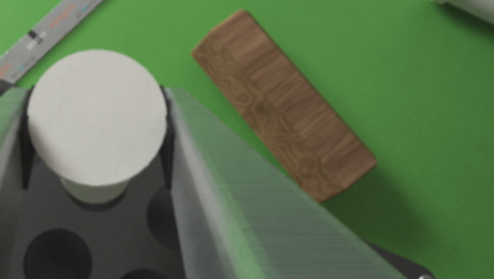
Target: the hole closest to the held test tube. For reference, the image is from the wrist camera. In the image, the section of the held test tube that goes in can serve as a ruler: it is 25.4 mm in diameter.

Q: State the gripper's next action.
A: It's lined up and straight, so guide it straight in.

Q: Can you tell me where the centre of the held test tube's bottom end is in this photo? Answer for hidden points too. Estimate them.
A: (95, 167)

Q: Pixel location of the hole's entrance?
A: (96, 178)

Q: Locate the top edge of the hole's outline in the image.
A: (96, 145)

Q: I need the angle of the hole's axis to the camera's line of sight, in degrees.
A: 7 deg

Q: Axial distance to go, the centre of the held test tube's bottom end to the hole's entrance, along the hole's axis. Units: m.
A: Hard to tell from nearly end-on: about 0.0100 to 0.0340 m. A look from the side would settle it.
